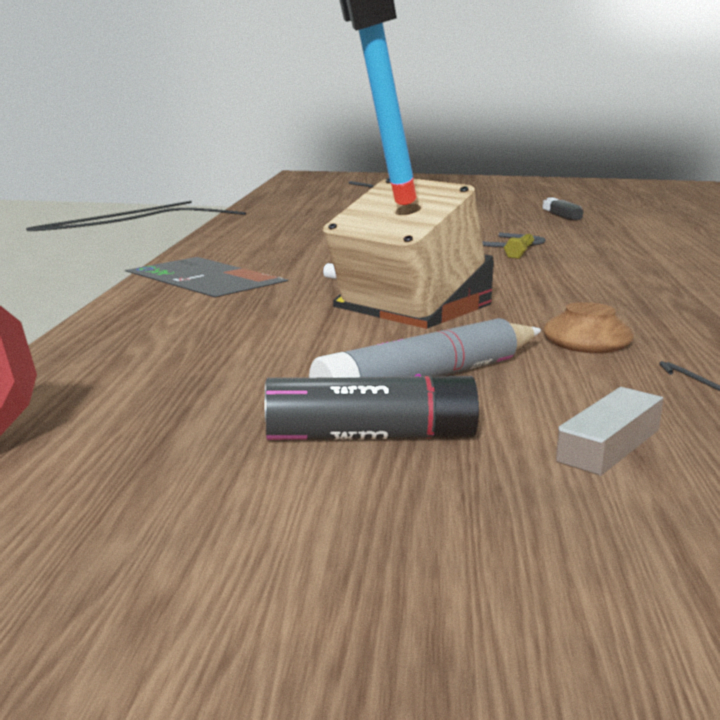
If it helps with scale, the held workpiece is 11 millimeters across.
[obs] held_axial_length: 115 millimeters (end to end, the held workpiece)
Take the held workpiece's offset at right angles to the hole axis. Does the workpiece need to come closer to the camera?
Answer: No.
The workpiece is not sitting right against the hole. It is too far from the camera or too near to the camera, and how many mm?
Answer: Too near to the camera, by 4.3 mm.
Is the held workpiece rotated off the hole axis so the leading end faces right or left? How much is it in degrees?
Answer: 0.0°
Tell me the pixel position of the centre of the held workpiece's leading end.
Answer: (405, 200)
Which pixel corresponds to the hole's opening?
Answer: (407, 208)
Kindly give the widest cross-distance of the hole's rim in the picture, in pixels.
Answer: 27 px
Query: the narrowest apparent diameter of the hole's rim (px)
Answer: 12 px
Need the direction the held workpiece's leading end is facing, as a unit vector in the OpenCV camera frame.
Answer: [0.22, 0.79, 0.57]
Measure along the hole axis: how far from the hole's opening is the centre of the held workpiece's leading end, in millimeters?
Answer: 6.2 mm
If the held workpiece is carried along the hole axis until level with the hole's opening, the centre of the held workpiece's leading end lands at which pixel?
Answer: (408, 211)
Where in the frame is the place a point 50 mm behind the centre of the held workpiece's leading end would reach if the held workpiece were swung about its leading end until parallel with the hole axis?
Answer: (385, 100)
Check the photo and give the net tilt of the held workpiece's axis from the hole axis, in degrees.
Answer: 0.0°
